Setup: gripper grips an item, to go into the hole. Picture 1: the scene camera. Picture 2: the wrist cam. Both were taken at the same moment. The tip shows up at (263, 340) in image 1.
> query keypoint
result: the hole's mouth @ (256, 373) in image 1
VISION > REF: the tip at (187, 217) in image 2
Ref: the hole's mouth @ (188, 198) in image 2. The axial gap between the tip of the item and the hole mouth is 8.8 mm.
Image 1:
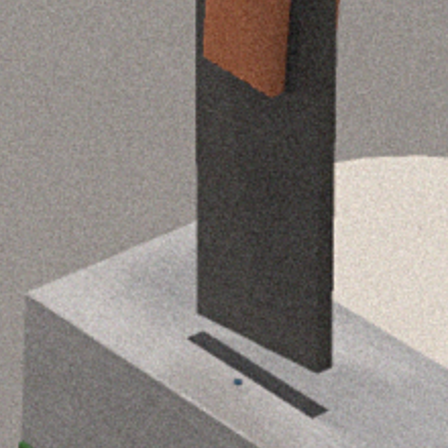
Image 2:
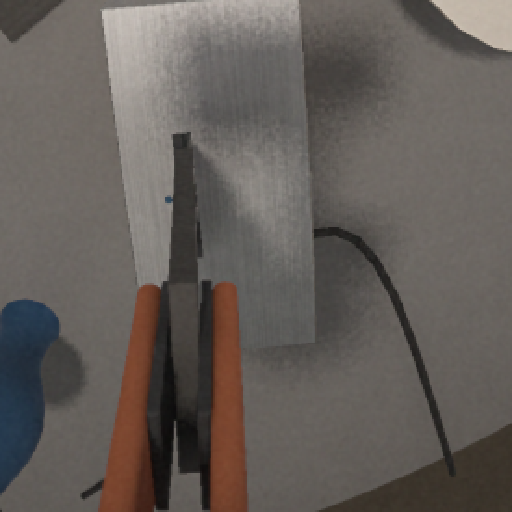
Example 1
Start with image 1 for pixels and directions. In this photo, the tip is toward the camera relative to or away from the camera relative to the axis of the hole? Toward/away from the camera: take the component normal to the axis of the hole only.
toward

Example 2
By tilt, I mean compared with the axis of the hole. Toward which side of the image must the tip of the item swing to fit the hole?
Left

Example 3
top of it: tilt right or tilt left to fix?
right

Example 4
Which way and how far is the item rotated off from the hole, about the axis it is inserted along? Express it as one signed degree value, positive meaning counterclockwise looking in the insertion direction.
-3°

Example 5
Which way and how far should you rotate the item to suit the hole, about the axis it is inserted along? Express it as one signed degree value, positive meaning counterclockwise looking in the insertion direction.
+3°

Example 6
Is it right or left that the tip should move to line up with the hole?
left

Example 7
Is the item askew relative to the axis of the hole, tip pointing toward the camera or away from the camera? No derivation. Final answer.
toward

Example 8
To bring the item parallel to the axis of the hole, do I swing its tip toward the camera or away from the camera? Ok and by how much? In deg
7° away

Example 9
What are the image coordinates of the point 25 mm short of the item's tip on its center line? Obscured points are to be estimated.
(263, 229)

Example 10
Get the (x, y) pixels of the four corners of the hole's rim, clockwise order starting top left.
(185, 338), (203, 330), (329, 410), (312, 419)

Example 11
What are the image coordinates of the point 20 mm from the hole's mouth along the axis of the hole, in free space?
(262, 292)

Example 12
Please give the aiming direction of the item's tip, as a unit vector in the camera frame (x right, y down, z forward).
[-0.03, 0.94, 0.34]

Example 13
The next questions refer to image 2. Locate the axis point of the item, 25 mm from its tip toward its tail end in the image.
(187, 253)

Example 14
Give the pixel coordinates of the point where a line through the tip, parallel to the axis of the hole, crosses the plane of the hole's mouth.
(188, 202)

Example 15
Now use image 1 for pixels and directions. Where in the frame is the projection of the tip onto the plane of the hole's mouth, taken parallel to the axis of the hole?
(260, 376)

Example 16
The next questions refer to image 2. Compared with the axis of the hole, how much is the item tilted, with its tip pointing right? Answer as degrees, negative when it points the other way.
-1

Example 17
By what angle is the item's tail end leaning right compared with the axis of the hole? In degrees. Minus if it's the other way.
+1
